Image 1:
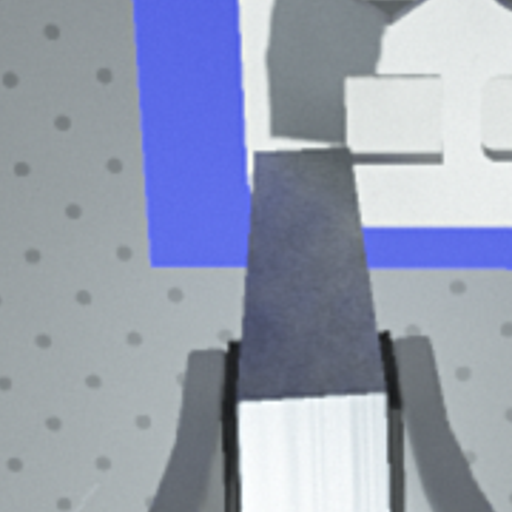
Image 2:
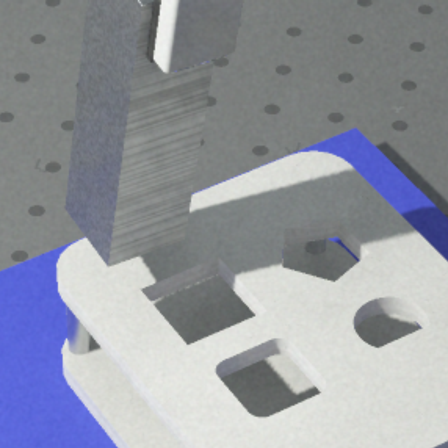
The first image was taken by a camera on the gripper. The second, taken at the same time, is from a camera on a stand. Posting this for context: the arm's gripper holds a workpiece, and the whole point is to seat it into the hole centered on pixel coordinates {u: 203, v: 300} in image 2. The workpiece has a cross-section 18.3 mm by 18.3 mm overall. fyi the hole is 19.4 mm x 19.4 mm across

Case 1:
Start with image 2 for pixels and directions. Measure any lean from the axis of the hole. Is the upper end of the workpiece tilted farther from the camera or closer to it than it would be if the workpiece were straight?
closer
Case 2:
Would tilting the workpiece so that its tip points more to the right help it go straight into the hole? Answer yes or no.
yes
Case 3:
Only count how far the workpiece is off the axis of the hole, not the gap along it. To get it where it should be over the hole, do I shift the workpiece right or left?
right
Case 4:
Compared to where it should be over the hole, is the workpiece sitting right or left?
left
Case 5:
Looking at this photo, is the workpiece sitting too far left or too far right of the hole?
It's sitting too far left.
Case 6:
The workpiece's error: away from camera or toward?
Away from the camera.
